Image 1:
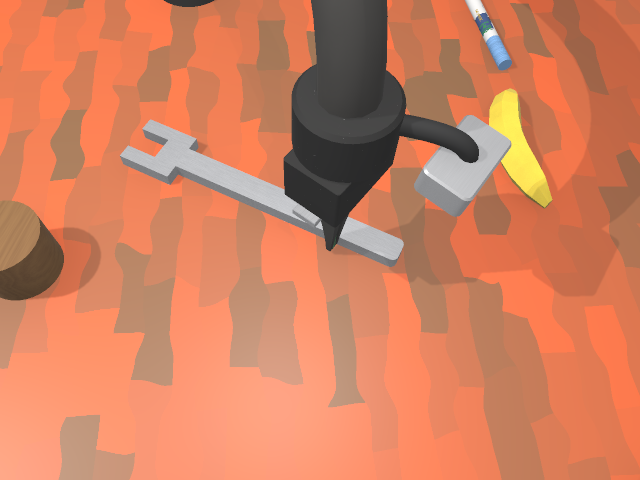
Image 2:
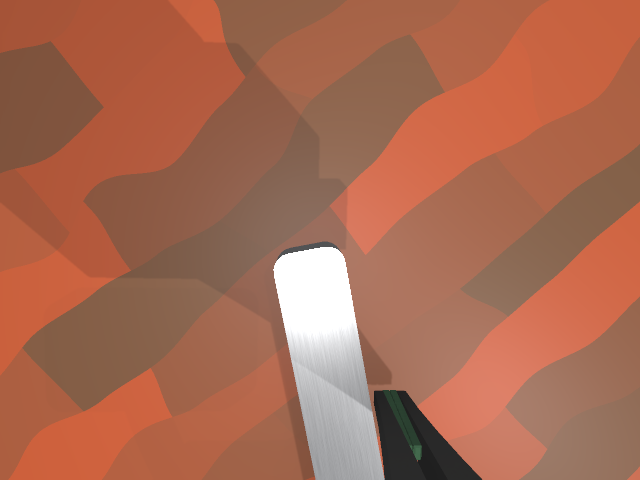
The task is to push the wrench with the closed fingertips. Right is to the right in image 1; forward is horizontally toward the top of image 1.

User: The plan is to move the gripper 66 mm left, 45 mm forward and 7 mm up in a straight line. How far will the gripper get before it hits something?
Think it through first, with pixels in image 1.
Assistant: Path of the gripper's tip: [331, 246] to [262, 200]
Height above the table: 6 mm to 12 mm
After 7 mm, a finger hits the wrench at [327, 231].
Answer: About 7 mm
